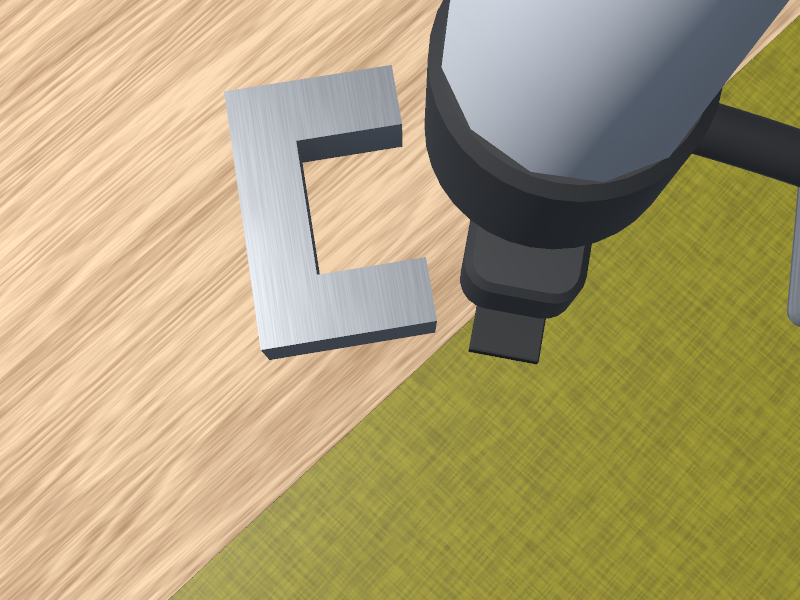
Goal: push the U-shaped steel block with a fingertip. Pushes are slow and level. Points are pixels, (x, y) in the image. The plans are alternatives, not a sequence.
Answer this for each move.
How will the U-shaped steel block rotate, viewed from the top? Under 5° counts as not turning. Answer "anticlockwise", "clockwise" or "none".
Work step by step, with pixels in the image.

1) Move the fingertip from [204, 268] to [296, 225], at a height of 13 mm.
Center of mass: [315, 215]
The line of the push goes through the center of mass.
That leaves almost no lever to turn it.
Answer: none

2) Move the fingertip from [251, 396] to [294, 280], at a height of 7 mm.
Center of mass: [315, 215]
The line of the push goes through the center of mass.
That leaves almost no lever to turn it.
Answer: none
